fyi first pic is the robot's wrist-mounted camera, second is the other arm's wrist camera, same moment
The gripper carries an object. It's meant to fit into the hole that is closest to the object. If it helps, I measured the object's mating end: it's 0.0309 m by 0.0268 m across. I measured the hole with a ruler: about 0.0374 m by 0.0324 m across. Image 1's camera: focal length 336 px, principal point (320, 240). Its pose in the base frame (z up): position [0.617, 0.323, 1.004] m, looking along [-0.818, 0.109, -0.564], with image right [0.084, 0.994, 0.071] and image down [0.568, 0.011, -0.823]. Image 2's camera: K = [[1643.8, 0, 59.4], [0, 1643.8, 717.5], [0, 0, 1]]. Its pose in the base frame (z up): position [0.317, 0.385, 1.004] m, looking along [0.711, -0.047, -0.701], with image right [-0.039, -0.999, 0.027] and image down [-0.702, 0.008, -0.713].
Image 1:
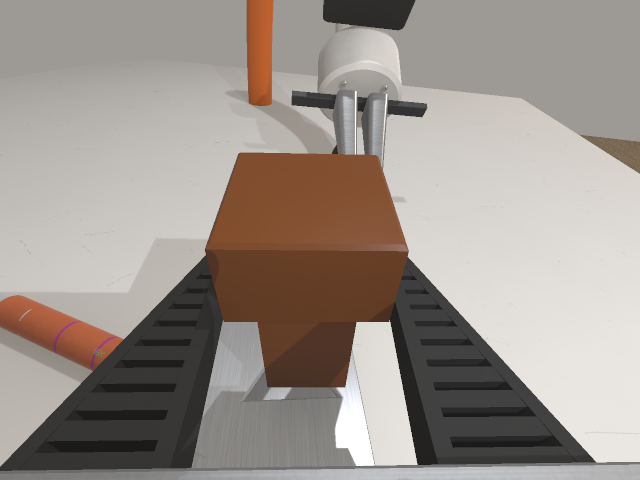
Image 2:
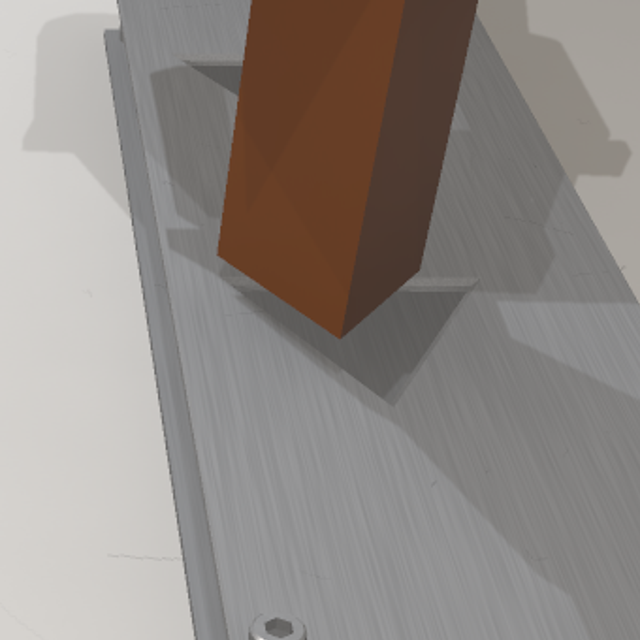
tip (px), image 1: (306, 366)
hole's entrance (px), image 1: (290, 373)
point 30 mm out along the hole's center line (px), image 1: (292, 325)
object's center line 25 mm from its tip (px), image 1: (307, 331)
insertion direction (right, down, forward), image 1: [-0.07, 0.82, 0.56]
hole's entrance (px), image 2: (364, 317)
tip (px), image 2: (325, 286)
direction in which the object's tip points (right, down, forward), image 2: [-0.07, 0.79, 0.61]
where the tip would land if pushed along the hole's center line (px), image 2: (320, 316)
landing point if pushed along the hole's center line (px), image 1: (306, 373)
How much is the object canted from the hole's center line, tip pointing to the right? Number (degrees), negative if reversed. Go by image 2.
-1
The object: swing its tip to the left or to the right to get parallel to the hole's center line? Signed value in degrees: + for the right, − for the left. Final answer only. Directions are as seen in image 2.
1
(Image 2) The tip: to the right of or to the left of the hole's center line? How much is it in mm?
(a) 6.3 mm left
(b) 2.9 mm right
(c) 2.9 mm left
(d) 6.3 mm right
a
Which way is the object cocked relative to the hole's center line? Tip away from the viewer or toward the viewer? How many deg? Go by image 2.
7° toward
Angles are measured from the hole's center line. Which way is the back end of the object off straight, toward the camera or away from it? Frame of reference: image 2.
Away from the camera, by 7°.
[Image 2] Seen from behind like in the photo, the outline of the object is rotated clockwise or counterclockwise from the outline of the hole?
clockwise
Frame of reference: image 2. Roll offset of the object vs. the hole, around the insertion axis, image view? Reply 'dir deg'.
cw 3
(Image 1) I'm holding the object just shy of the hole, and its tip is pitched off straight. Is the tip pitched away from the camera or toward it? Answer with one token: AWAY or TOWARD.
AWAY
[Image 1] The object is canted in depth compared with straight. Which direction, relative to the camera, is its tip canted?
Away from the camera
